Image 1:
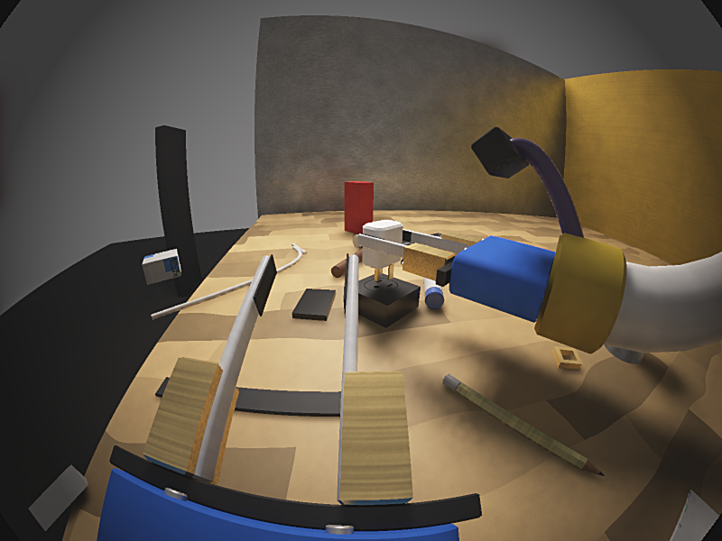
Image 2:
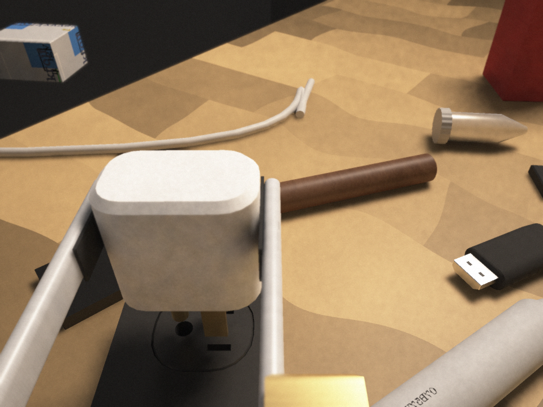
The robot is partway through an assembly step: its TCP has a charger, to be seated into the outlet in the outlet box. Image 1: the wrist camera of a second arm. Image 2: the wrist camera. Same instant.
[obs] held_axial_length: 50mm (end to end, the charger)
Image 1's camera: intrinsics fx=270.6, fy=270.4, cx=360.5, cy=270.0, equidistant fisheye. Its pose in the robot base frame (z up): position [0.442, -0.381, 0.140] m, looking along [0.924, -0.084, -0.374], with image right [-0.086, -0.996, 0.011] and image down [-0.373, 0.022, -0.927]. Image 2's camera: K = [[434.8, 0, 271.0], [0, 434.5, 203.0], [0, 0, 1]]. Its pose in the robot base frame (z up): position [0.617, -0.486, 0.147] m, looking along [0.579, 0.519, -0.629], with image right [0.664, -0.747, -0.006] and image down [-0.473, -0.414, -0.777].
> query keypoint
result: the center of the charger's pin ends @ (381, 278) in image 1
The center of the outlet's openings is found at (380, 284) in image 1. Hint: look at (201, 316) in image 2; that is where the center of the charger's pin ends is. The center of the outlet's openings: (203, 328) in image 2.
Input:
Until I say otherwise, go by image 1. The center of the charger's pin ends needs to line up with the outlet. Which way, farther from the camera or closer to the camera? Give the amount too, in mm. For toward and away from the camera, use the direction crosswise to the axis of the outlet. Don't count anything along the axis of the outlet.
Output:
0 mm

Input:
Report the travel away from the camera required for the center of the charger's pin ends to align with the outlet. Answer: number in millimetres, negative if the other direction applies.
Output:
0

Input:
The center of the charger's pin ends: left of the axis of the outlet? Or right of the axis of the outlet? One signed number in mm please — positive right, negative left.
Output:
0
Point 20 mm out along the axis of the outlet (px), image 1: (381, 264)
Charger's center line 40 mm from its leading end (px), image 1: (383, 235)
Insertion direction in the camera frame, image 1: [-0.01, 0.93, 0.37]
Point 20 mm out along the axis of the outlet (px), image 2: (195, 284)
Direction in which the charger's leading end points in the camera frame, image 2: [0.01, 0.78, 0.63]
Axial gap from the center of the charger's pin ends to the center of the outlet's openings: 6 mm
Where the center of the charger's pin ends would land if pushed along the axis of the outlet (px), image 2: (203, 329)
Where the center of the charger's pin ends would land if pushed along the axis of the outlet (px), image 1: (381, 284)
